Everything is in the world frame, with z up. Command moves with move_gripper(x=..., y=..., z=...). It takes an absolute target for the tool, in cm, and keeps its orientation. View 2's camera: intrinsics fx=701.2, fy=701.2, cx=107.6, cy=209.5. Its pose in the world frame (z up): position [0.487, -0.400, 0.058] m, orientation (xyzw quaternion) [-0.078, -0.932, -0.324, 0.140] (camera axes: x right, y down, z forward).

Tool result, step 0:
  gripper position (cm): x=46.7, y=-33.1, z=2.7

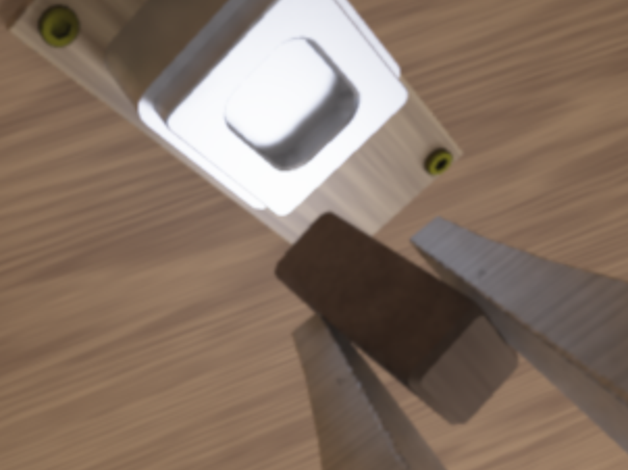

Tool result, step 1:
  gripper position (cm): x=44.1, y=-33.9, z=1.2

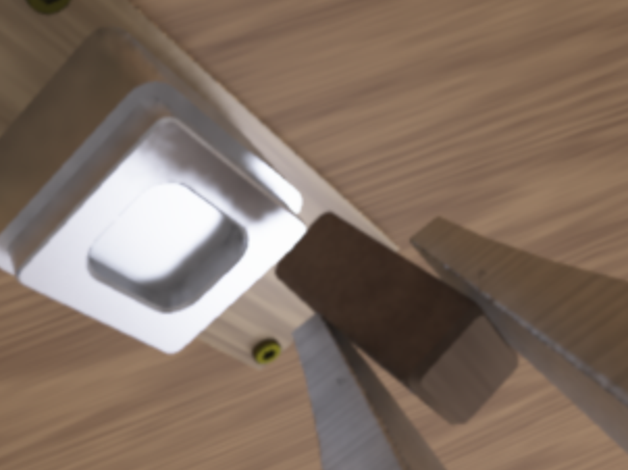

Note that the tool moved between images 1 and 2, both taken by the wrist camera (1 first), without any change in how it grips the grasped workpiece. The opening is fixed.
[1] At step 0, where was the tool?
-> x=46.7, y=-33.1, z=2.7
